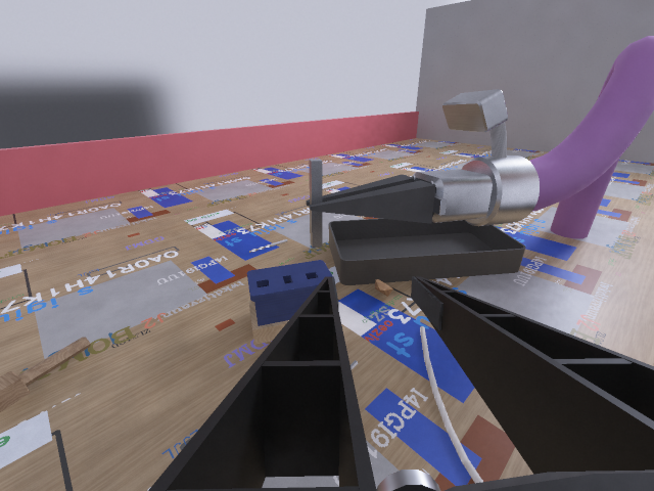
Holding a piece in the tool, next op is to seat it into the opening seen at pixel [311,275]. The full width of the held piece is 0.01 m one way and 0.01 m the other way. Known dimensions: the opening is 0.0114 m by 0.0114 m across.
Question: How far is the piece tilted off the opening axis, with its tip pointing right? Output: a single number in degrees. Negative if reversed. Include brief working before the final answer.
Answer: Tip at (316, 245)
50 mm back along its center line: (315, 195)
If it were straight, that would be at (314, 195)
The difference has a component of 1.3 px right
At about 1.1 px/mm, that's 1.3 / 1.1 = 1.2 mm
Its top leans asin(1.2 / 50) = 1° that way, so its tip points left
Final answer: -1
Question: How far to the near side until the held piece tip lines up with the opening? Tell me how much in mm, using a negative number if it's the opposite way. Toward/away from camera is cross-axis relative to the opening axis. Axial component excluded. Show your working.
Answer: Tip at (316, 245), opening at (311, 275)
Gap along the axis ≈ 39.7 mm
Pushed straight in, it lands at (316, 279)
Its miss has a component of 4.6 px to the near side
Scale that way ≈ 0.51 px/mm
Offset = 4.6 / 0.51 = 9.0 mm
Final answer: -9.0
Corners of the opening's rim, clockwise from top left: (305, 273), (315, 272), (318, 277), (307, 279)
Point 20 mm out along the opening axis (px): (311, 258)
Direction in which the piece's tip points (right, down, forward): [-0.01, 0.91, 0.40]
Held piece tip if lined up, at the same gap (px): (310, 241)
